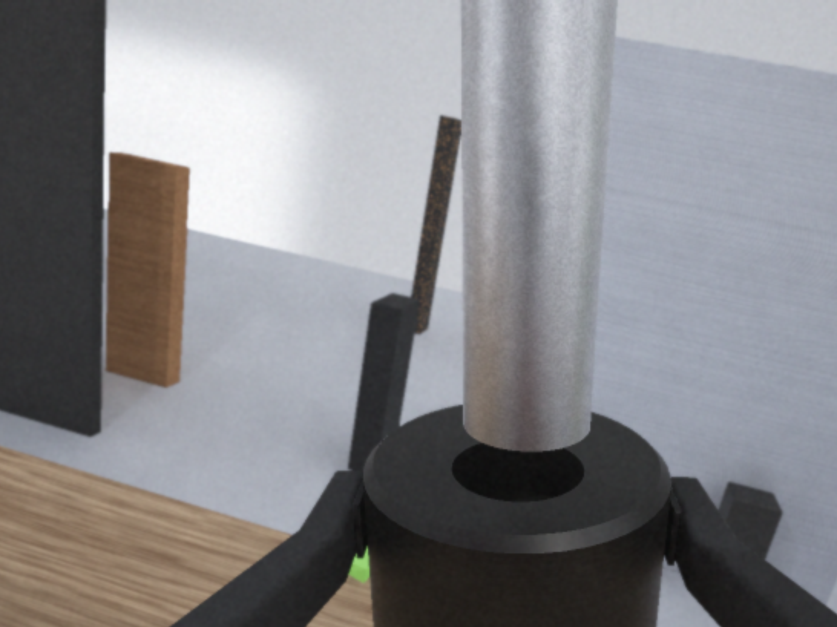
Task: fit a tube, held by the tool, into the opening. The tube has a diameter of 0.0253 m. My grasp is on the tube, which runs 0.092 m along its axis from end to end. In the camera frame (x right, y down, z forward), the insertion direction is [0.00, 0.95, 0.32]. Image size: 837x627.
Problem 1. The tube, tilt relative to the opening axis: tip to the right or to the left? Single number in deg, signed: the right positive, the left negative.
-0.4

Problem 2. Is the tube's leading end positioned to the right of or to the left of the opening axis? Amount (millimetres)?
Right, 1.7 mm

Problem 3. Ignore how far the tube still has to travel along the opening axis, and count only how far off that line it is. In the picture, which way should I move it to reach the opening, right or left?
left

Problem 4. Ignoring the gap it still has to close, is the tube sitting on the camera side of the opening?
Yes

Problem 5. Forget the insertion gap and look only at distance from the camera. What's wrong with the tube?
Too close to the camera.
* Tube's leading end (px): (526, 422)
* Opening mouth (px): (517, 467)
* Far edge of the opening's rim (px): (518, 438)
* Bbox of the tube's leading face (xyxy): [463, 398, 589, 451]
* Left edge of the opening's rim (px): (452, 465)
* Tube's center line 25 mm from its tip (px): (530, 300)
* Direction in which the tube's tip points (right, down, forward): [-0.01, 0.95, 0.32]
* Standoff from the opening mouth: 17.8 mm
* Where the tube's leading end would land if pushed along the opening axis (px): (524, 500)
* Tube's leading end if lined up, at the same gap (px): (518, 395)
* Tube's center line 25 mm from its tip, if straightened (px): (529, 300)
